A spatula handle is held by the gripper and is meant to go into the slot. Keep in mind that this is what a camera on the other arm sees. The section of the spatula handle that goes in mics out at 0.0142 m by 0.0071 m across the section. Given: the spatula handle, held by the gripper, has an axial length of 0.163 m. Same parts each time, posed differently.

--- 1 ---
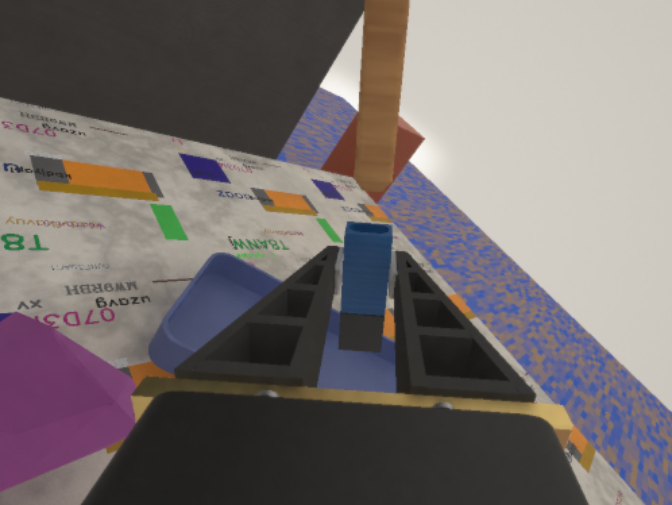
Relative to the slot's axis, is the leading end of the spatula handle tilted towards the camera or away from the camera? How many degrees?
0.0°
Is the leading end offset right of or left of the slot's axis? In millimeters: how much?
0.0 mm
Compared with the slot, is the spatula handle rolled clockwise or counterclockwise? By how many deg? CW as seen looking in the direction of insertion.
0.0°
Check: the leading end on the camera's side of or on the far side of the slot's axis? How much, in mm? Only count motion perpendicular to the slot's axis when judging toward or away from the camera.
0.0 mm
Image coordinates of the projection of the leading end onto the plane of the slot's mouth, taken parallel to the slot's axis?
[369, 228]
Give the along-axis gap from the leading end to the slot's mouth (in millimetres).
15.8 mm

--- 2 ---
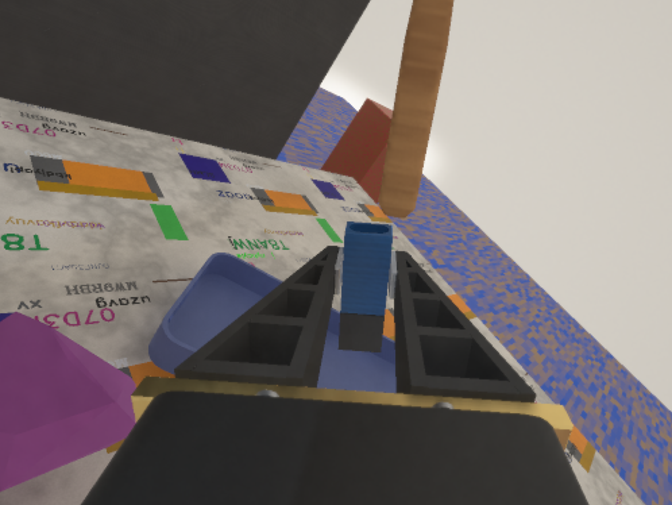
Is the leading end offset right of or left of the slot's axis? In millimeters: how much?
Right, 9.3 mm
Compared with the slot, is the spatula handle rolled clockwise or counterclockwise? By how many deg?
Clockwise, 5.4°
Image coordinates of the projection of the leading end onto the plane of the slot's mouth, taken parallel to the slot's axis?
[393, 230]
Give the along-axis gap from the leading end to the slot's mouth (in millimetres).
6.4 mm

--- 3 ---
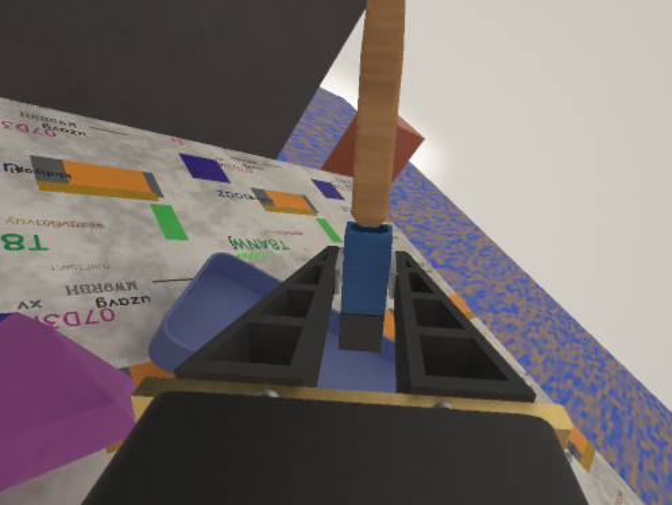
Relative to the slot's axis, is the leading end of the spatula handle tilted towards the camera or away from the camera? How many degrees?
0.0°
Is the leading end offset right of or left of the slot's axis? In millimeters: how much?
Left, 0.3 mm
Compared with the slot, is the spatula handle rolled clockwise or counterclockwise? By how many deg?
0.0°
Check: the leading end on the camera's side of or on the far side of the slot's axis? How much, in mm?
0.0 mm
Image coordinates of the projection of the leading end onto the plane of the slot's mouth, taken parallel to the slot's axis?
[368, 228]
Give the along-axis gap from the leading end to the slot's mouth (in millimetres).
1.5 mm

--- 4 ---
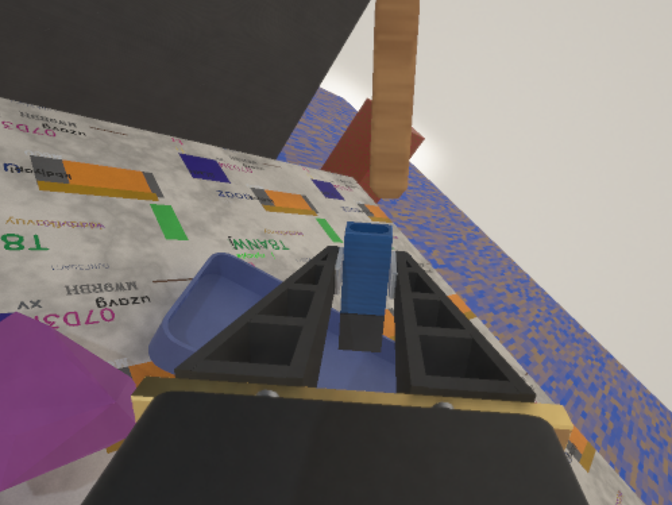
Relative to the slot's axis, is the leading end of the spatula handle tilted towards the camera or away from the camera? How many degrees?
Away, 0.1°
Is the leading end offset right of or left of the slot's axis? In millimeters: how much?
Right, 6.1 mm
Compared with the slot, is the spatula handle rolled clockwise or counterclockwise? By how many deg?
Clockwise, 2.9°
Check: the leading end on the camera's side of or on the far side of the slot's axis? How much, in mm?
Camera's side, 0.5 mm
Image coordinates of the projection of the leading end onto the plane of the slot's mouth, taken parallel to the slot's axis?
[384, 230]
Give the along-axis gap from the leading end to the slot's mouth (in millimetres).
13.7 mm

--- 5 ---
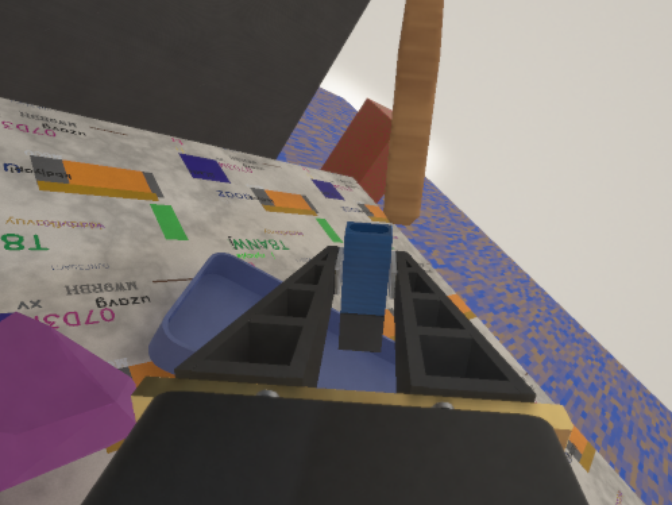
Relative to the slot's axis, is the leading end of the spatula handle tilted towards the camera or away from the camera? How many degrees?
0.0°
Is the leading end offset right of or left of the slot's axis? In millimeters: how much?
Right, 11.9 mm
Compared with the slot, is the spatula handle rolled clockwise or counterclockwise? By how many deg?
Clockwise, 4.8°
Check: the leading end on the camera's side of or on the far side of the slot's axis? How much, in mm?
Far side, 2.3 mm
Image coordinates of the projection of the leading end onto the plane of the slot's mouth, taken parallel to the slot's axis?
[399, 228]
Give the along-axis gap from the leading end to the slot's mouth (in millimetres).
2.5 mm

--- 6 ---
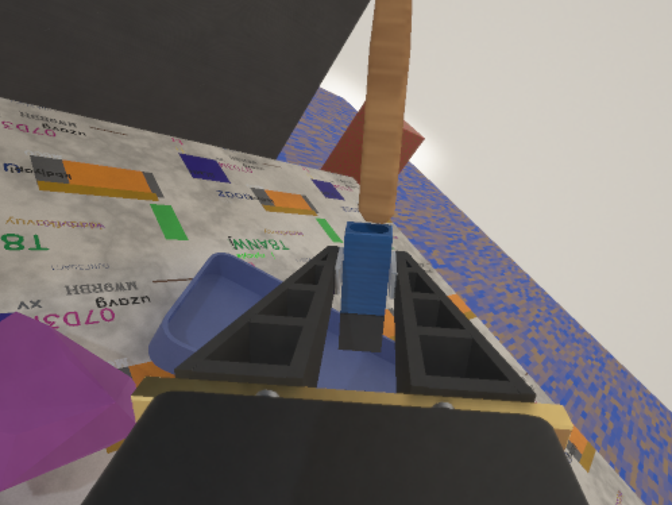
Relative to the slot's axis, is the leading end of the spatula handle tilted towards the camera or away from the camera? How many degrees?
Towards, 3.9°
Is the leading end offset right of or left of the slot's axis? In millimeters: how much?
Right, 2.2 mm
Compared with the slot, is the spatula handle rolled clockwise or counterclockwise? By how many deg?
Clockwise, 12.9°
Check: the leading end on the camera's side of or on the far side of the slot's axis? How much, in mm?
Far side, 0.2 mm
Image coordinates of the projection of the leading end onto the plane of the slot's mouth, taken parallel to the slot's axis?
[374, 228]
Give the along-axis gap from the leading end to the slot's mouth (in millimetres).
3.1 mm

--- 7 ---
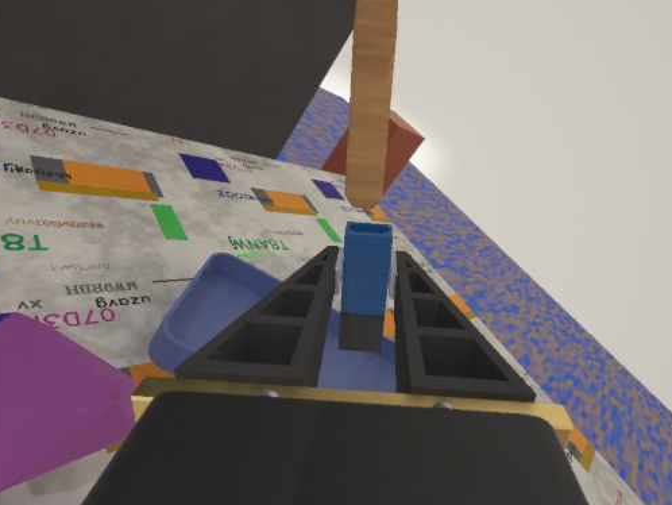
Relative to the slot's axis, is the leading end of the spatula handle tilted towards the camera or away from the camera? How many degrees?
0.0°
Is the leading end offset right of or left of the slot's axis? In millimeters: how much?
Left, 3.2 mm
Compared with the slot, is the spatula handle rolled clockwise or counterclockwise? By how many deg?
Clockwise, 5.2°
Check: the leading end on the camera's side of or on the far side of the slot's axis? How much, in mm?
Far side, 0.1 mm
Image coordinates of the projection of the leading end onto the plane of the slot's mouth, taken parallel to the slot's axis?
[361, 227]
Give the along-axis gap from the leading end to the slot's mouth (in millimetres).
8.7 mm

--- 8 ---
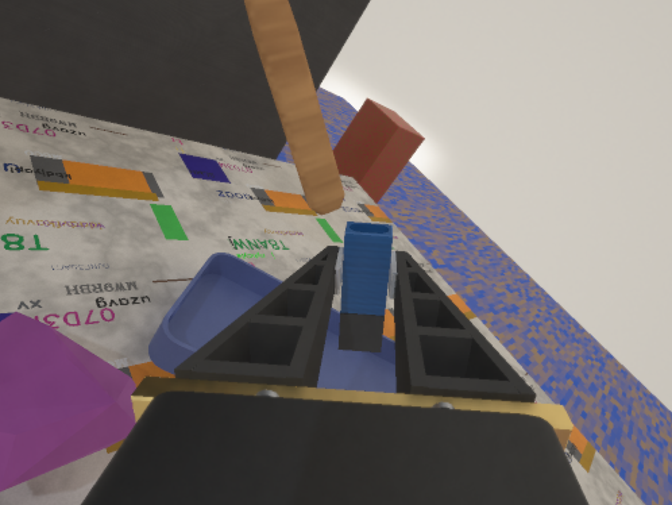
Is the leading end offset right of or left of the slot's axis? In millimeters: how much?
Left, 15.3 mm
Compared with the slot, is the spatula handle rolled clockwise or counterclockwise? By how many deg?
Counterclockwise, 29.9°
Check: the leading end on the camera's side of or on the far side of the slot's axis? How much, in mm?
Camera's side, 3.9 mm
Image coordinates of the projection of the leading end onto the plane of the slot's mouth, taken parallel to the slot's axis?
[329, 230]
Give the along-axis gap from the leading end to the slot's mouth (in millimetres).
8.0 mm
